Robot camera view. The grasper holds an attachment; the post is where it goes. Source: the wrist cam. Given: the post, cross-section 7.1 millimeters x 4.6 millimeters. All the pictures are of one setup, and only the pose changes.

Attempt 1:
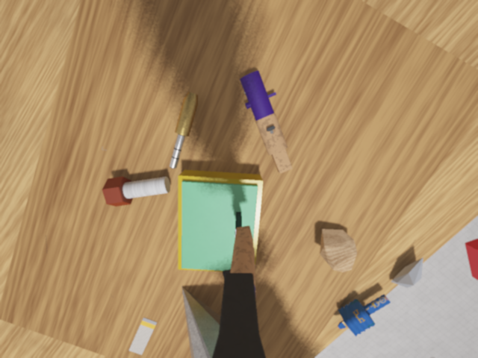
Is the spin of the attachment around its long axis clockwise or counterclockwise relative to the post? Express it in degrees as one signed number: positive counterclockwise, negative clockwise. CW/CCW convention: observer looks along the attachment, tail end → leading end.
17
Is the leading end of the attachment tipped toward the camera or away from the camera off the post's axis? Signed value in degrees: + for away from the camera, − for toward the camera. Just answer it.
-2
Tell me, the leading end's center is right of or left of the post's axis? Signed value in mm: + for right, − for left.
4
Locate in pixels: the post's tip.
x=238, y=234
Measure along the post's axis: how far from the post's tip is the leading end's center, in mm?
4 mm

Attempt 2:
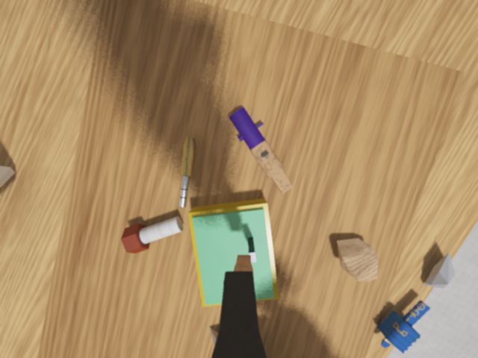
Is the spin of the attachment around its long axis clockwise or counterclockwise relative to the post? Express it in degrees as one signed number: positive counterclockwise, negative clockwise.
-7
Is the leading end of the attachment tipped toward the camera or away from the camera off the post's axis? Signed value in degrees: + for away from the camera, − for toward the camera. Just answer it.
9
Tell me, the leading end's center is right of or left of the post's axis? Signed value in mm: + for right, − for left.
-6
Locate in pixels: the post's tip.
x=252, y=257
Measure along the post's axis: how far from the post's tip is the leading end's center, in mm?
7 mm

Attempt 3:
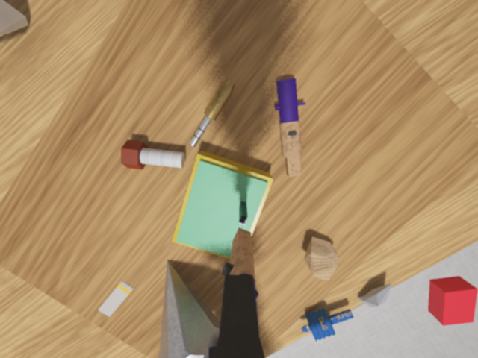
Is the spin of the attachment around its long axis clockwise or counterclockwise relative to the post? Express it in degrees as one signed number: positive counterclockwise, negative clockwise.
-4
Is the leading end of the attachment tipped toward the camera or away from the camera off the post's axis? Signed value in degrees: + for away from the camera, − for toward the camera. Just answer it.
0
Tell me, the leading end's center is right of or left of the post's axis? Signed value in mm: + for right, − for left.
-1
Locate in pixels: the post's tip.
x=243, y=220
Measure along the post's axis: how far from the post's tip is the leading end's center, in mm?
17 mm
